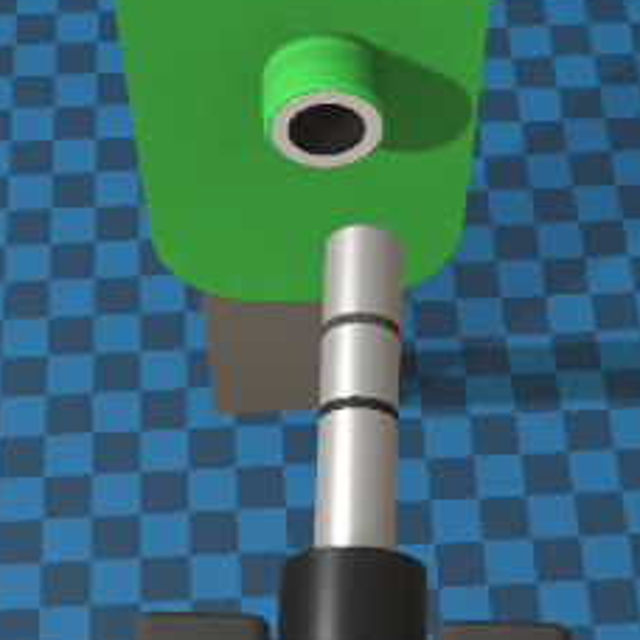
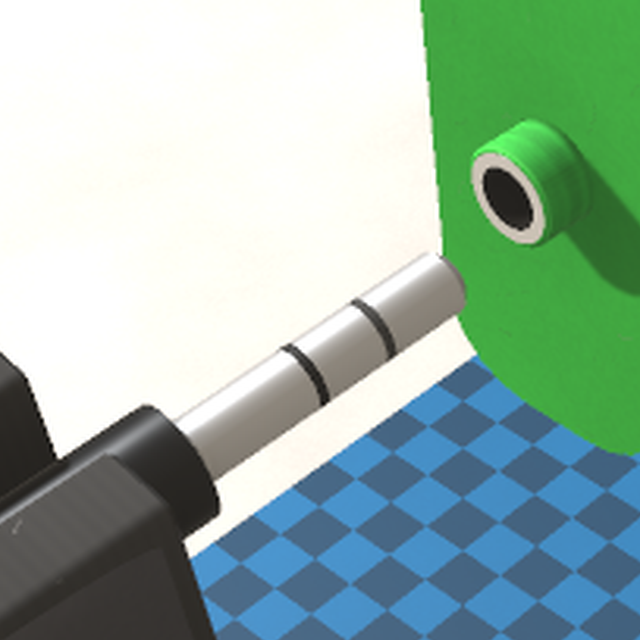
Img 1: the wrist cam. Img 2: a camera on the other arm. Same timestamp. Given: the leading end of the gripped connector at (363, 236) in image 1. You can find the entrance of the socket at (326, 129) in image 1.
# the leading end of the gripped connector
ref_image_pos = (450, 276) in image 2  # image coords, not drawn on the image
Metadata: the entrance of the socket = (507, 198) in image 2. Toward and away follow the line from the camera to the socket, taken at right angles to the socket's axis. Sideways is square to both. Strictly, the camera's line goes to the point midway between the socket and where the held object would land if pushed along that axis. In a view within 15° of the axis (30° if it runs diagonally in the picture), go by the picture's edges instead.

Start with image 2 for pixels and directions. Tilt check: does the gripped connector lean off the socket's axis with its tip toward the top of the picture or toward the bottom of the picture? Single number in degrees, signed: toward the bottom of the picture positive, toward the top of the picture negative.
-1

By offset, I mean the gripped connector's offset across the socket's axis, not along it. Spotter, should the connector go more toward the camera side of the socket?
No

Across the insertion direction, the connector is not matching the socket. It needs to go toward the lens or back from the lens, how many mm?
Back from the lens, 0.7 mm.

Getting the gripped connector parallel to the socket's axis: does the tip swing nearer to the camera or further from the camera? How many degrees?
7 degrees further

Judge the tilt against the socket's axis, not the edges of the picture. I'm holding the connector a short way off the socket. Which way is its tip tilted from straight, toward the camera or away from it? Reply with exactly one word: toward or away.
toward
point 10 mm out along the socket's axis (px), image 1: (330, 223)
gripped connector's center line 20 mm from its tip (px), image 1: (357, 453)
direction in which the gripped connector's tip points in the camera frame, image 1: [0.03, -0.93, 0.37]
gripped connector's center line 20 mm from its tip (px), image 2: (274, 396)
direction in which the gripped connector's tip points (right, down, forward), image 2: [0.72, -0.49, 0.48]
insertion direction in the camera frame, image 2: [0.68, -0.44, 0.58]
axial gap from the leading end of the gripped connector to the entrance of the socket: 10.2 mm
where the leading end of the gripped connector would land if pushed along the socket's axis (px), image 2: (529, 224)
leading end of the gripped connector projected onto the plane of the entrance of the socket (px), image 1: (358, 142)
